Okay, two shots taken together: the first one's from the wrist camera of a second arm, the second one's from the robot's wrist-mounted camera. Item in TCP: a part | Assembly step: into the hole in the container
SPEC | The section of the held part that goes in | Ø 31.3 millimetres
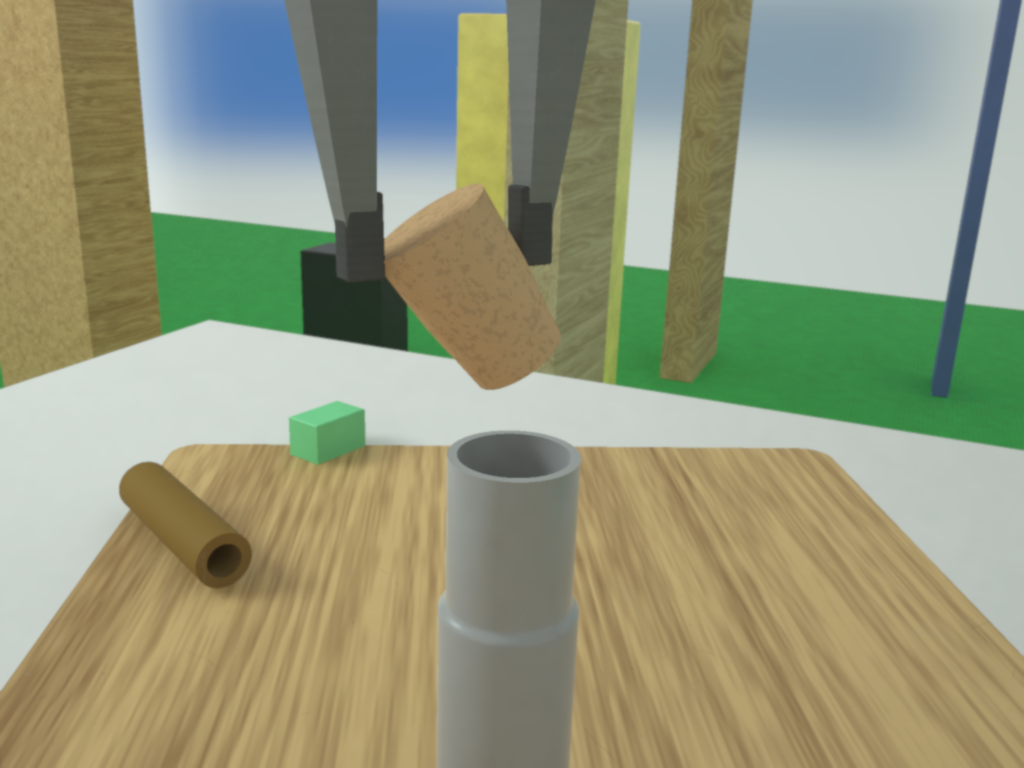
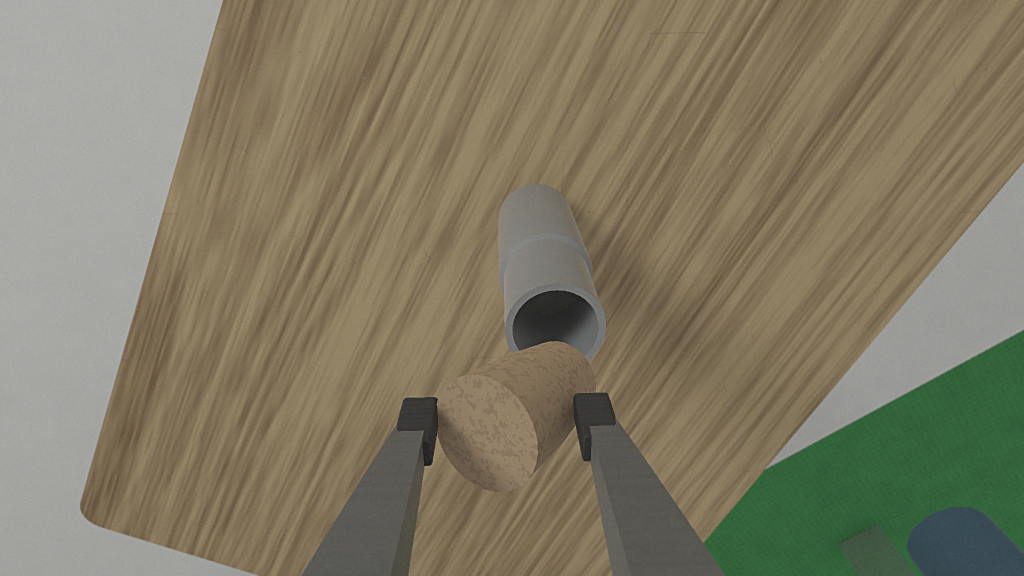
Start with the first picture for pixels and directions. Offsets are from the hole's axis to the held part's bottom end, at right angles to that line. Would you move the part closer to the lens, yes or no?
No
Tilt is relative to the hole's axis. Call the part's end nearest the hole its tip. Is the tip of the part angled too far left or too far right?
Too far right
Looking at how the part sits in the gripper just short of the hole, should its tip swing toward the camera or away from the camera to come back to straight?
Its tip should swing 10° toward the camera.
